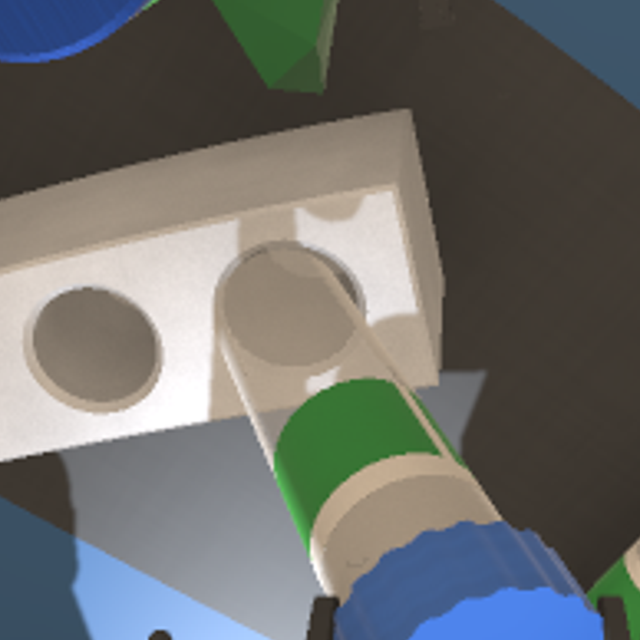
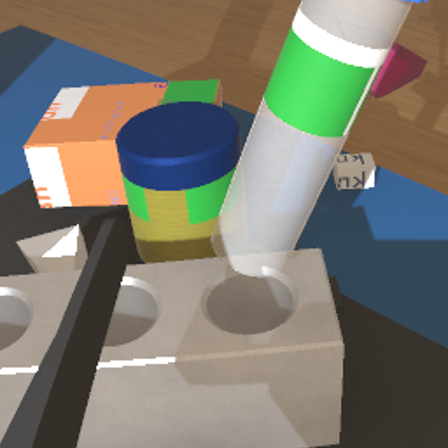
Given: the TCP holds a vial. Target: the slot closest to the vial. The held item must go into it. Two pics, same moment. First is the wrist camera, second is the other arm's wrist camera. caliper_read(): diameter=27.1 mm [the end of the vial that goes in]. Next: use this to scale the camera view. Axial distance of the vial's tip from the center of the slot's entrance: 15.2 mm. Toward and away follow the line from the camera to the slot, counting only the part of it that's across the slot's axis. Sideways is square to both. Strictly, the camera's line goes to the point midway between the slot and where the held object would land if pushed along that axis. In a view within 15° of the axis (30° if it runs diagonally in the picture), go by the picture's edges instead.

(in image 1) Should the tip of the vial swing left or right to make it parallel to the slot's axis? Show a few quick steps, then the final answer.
Tip at [276, 309]
50 mm back along its center line: [343, 430]
If it were straight, that would be at [234, 441]
The difference has a component of 100.9 px right
At about 5.96 px/mm, that's 100.9 / 5.96 = 16.9 mm
Its tail end leans asin(16.9 / 50) = 20° that way, so its tip points left
Final answer: Right
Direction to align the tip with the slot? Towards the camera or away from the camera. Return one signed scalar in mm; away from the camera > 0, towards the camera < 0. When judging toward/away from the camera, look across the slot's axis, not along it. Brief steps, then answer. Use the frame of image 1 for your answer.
Image 1: tip at [276, 309], slot at [289, 311]
Image 2: tip at [248, 249], slot at [249, 298]
Let g be the gap along the axis, d the offset away from image 1's camera, and s the offset to the right in image 1
s ≈ -2.6 mm
In image 1 it looks 0.3 mm out along the axis: 0.46 g + 0.89 d + 0.01 s = 0.3
In image 2 it looks 16.3 mm out along the axis: 0.72 g - 0.6 d - 0.35 s = 16.3
Solving: g = 15.2 mm, d = -7.5 mm
Final answer: +7.5
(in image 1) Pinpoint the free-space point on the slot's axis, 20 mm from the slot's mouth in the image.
[275, 354]
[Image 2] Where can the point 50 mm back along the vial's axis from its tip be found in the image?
[300, 129]
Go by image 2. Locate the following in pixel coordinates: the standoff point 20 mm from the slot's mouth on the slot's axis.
[245, 254]
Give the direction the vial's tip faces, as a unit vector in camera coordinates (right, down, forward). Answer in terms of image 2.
[-0.37, 0.72, 0.59]
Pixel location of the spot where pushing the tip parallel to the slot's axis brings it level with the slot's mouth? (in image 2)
[251, 282]
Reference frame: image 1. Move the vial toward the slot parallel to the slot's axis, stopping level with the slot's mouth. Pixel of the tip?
[286, 278]
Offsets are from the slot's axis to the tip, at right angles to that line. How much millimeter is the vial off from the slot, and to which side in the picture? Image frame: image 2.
1.4 mm to the right
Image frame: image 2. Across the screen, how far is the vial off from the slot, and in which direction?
1.4 mm to the right
